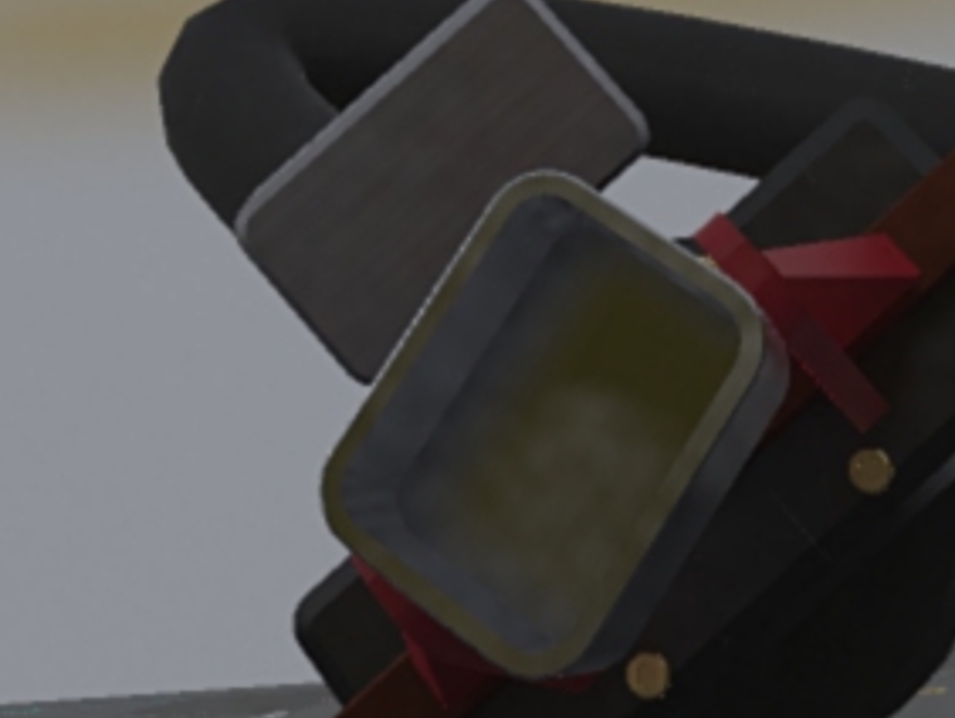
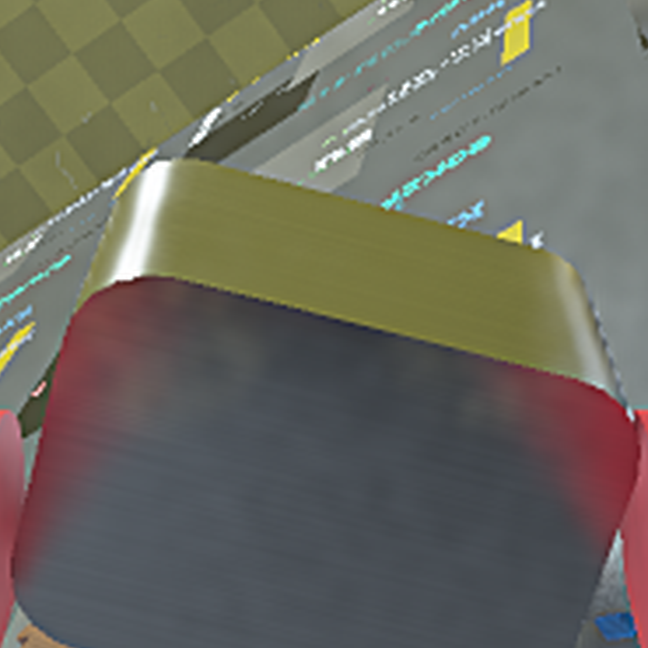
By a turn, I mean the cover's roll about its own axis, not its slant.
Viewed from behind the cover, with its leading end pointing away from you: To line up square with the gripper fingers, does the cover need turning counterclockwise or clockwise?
Counterclockwise

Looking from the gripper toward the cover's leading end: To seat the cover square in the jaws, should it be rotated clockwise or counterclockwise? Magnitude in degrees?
15 deg counterclockwise

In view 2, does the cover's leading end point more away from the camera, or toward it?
Away
